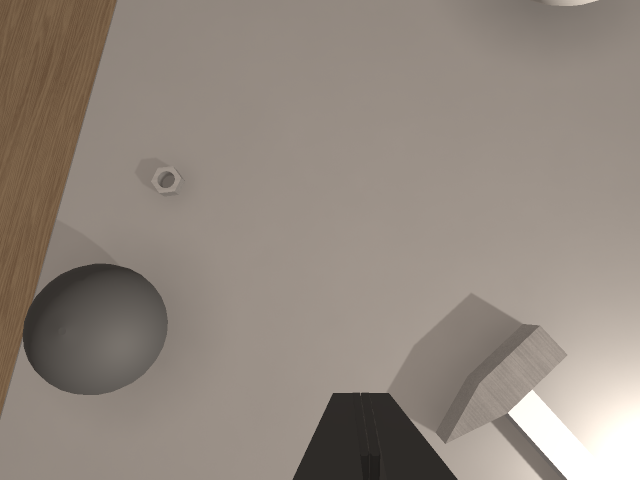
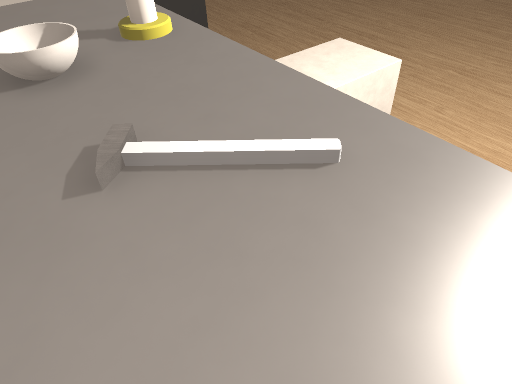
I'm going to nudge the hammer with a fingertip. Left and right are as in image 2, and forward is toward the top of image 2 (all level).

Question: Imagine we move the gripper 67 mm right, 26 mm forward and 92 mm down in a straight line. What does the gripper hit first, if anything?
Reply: Nothing
